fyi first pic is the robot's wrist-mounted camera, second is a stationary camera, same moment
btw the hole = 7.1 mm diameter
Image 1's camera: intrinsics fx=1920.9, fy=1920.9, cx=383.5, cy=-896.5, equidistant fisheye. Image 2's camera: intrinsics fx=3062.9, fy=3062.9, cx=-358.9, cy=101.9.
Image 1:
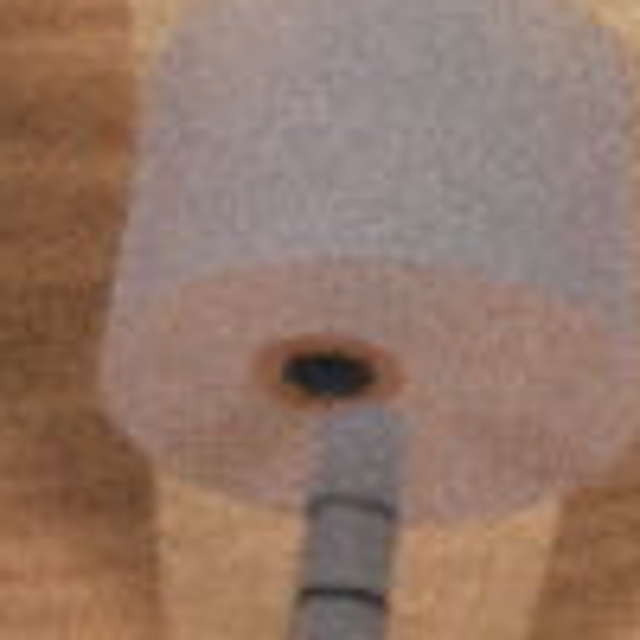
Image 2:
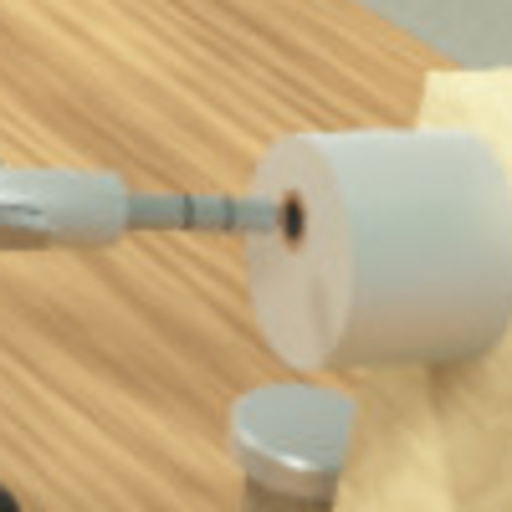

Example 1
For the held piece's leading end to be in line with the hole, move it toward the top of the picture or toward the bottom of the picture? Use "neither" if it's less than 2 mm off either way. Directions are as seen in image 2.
neither

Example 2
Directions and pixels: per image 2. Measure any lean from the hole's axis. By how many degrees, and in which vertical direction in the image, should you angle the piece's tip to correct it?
4° up

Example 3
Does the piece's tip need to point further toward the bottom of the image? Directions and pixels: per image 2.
No

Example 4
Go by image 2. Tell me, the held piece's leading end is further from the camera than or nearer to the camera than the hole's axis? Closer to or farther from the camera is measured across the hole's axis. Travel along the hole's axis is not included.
nearer
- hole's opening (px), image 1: (328, 375)
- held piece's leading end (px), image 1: (364, 418)
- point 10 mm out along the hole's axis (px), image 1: (318, 485)
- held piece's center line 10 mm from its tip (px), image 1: (350, 530)
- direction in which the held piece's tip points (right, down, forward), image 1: [0.09, -0.27, 0.96]
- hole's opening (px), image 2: (292, 220)
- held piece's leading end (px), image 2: (274, 216)
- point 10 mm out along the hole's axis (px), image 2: (240, 223)
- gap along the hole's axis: 5.4 mm
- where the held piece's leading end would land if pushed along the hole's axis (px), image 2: (302, 214)
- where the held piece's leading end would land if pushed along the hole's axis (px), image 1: (368, 359)
